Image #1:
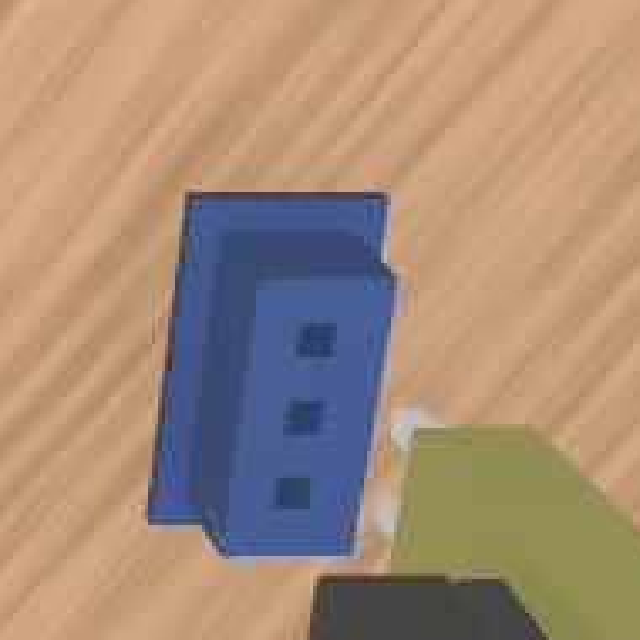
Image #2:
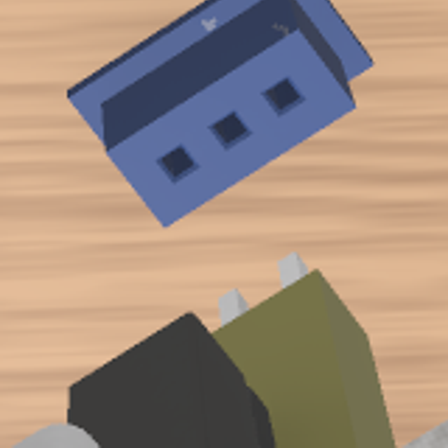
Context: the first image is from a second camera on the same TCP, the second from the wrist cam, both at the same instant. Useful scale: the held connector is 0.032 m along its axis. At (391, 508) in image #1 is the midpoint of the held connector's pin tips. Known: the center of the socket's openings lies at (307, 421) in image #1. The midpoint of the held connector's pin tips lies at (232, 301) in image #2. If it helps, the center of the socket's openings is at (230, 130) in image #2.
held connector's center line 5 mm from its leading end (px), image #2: (238, 340)
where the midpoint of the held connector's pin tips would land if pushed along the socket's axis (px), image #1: (285, 371)

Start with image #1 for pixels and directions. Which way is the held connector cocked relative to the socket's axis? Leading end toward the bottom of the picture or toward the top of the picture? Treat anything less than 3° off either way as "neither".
neither

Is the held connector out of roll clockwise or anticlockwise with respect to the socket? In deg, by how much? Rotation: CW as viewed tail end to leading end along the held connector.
0°
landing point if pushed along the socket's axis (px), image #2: (208, 168)
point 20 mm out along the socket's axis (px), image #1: (420, 571)
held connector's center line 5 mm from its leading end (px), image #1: (426, 549)

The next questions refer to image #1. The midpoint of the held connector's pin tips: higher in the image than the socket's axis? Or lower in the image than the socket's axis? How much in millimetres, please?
higher, 3 mm

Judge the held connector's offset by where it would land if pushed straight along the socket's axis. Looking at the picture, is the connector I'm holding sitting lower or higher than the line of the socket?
higher
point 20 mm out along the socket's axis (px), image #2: (258, 266)

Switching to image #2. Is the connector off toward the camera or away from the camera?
away from the camera

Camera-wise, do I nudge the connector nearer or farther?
nearer

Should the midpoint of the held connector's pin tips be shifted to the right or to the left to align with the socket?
right

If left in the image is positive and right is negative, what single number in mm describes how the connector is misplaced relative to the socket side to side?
+2 mm
